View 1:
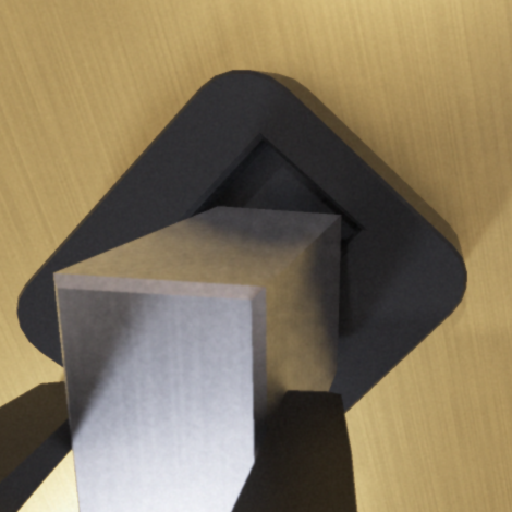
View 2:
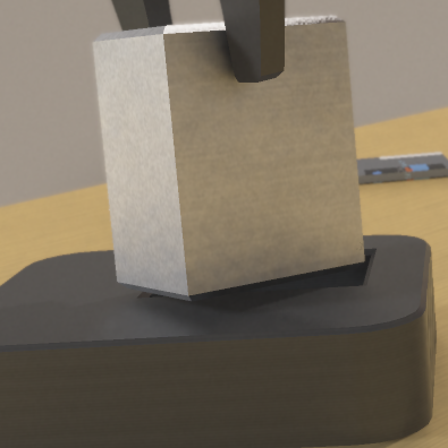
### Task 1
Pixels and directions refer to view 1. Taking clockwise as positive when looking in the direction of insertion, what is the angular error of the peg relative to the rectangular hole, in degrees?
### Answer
-41.0°
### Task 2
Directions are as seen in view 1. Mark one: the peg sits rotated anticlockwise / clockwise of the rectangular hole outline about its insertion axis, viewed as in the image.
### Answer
anticlockwise
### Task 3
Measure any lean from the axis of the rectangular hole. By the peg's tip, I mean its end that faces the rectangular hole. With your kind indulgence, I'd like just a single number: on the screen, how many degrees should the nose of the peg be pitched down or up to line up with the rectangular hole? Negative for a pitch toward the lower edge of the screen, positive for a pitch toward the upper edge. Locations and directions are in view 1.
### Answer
+2.2°
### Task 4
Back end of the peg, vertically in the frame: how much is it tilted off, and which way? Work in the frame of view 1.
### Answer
2.2°, up
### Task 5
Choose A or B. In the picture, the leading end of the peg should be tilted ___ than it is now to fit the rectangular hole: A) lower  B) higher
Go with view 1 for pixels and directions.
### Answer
B
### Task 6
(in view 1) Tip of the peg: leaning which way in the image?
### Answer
Right
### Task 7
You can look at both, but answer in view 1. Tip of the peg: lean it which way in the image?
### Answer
Left
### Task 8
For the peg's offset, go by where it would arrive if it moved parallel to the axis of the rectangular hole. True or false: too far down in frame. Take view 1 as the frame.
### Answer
True
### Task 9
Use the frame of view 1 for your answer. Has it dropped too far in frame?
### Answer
Yes
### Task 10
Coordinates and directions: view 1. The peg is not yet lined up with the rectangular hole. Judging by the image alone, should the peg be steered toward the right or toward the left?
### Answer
Toward the left
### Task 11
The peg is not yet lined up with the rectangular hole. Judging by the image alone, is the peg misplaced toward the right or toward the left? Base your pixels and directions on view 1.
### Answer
Toward the right
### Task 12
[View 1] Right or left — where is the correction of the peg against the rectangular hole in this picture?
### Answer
Left
